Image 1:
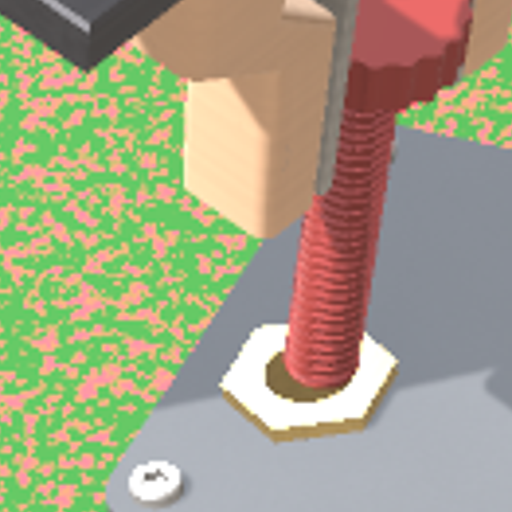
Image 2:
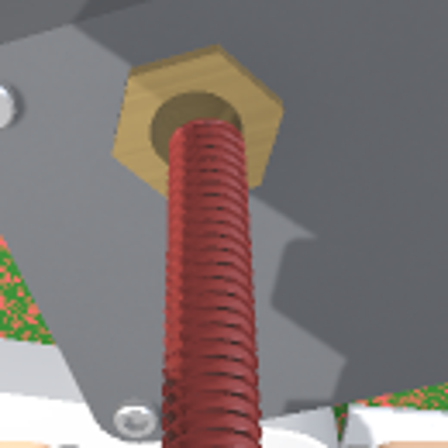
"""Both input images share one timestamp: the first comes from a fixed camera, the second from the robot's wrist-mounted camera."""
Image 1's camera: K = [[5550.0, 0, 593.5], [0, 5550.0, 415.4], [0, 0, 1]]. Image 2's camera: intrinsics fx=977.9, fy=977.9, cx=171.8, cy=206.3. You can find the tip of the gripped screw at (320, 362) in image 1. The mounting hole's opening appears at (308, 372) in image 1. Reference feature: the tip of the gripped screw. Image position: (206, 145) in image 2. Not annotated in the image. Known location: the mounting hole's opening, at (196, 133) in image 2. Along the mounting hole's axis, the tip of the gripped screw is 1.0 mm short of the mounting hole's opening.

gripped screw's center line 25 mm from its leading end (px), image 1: (344, 201)
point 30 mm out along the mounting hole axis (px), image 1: (282, 149)
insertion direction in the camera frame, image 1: [0.05, 0.74, 0.67]
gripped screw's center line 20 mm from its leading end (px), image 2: (209, 301)
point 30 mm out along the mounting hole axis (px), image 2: (194, 326)
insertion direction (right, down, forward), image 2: [0.03, -0.55, 0.83]
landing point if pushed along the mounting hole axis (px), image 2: (206, 140)
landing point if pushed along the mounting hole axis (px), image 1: (321, 369)
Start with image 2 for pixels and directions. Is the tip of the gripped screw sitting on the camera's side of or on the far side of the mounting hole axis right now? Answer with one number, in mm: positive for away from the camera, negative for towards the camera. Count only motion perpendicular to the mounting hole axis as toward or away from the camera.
0.8
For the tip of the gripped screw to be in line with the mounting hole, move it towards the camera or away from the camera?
towards
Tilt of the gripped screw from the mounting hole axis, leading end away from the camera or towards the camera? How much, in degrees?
13.1° towards
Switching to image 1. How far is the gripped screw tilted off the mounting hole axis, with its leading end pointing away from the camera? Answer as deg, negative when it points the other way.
8.9
